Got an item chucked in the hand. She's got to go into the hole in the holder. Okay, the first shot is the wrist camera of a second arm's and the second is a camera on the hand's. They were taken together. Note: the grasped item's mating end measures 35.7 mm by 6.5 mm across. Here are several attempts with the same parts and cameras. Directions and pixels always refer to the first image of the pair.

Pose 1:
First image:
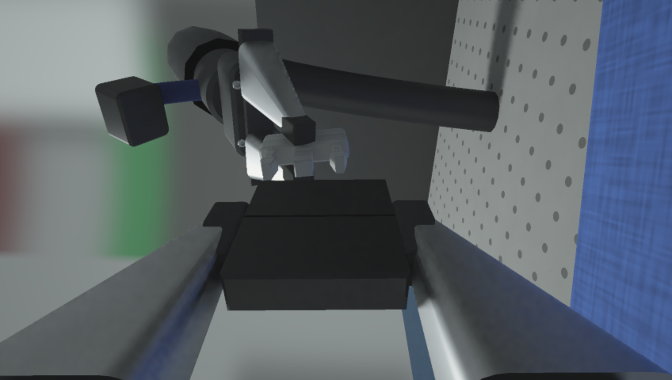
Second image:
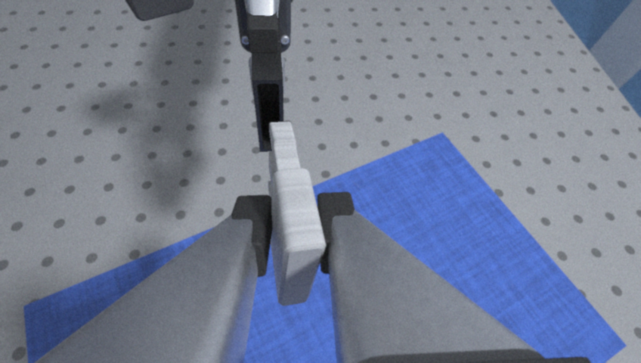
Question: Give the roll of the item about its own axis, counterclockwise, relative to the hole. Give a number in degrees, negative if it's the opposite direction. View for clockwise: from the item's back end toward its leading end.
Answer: -4
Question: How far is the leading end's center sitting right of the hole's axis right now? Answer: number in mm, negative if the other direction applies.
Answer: -8.1
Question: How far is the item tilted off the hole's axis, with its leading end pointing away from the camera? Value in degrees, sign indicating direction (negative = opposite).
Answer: -5
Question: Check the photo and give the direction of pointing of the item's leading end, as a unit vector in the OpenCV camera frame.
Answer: [0.06, 0.39, -0.92]

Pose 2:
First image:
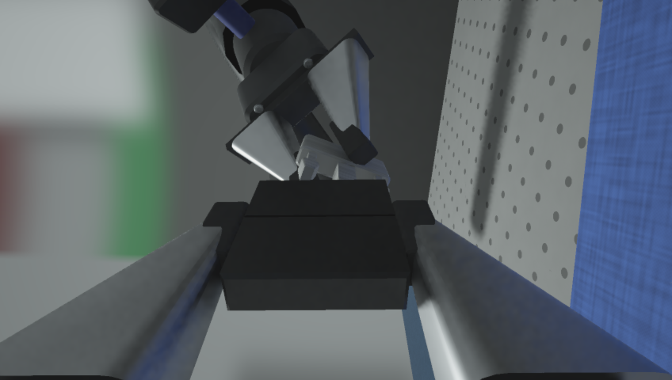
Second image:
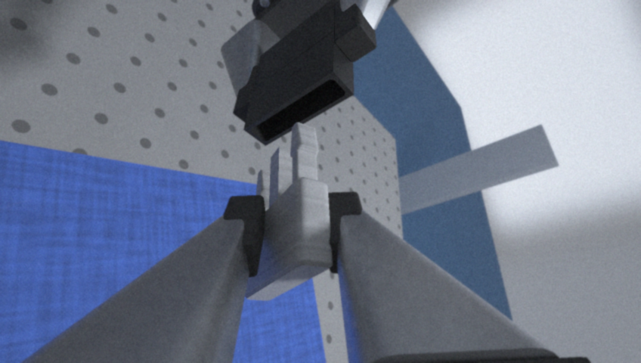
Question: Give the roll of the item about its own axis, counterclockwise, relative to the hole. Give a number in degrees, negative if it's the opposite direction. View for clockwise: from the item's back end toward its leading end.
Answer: +21
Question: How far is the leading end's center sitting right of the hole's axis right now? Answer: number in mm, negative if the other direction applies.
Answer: +7.4
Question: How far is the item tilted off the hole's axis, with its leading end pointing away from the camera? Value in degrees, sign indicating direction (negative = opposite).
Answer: -7
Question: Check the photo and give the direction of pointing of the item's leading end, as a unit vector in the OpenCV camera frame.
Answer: [0.00, 0.35, -0.94]
